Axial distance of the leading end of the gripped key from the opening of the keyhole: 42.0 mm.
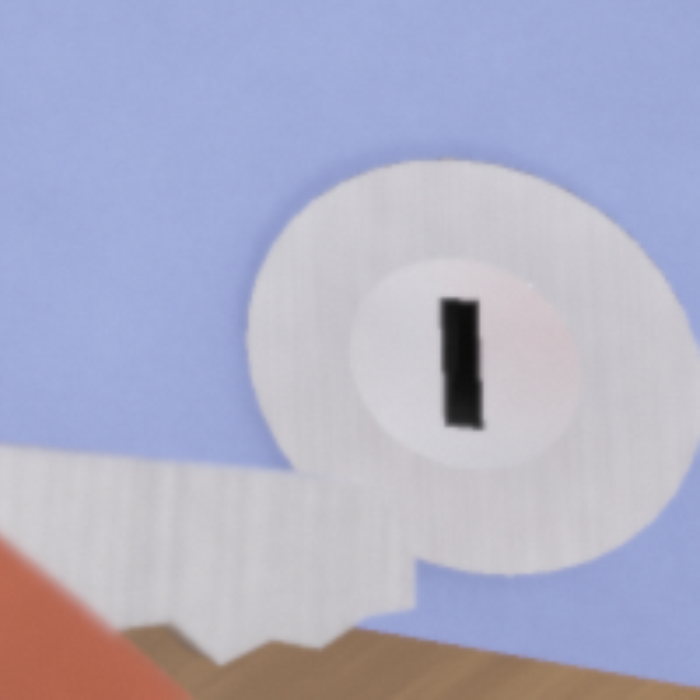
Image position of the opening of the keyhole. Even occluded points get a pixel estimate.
(461, 363)
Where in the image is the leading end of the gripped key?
(397, 575)
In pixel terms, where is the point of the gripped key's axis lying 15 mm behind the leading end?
(156, 557)
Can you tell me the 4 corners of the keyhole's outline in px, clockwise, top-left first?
(438, 296), (478, 299), (484, 430), (443, 426)
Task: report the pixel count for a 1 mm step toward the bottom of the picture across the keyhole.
14.5
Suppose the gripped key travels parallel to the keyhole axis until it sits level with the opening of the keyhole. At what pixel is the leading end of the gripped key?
(437, 416)
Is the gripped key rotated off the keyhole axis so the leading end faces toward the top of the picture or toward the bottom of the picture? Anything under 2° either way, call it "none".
Down
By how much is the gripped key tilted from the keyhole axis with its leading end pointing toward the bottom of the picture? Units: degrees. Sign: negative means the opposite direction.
9
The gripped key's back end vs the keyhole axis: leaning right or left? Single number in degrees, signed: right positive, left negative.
-37
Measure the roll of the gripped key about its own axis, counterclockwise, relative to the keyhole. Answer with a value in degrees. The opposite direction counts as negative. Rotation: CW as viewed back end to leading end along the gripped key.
0
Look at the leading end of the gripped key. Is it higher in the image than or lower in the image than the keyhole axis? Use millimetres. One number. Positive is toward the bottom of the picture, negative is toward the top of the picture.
4
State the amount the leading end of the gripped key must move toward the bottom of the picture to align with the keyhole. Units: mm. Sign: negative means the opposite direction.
-4
